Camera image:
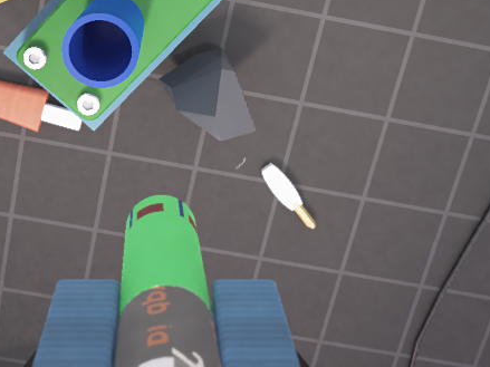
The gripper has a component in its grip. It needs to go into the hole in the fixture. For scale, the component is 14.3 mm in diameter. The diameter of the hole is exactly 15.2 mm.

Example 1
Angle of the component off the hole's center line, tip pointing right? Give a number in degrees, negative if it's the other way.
-1

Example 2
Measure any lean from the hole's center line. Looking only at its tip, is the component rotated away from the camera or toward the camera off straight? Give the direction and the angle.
Away from the camera, 5°

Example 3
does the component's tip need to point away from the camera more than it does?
no

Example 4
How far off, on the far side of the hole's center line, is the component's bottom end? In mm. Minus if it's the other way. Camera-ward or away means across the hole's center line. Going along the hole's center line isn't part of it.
27.9

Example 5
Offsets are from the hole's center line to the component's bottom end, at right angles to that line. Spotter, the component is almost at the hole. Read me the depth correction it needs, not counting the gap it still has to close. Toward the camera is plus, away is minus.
+27.9 mm

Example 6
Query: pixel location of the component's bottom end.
(160, 227)

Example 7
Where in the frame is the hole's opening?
(100, 51)

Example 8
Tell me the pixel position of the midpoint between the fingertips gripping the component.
(166, 299)

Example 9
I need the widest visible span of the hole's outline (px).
64 px

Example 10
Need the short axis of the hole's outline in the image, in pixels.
61 px

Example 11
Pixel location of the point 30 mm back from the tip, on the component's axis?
(165, 327)

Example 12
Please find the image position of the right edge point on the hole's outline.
(131, 56)

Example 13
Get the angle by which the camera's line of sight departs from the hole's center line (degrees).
16 degrees

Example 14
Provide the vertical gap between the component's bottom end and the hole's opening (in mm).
24.9 mm

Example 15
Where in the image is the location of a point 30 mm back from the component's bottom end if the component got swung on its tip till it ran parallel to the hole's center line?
(158, 341)

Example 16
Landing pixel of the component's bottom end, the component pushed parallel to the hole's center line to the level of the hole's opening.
(161, 170)

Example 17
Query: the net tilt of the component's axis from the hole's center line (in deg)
5 degrees
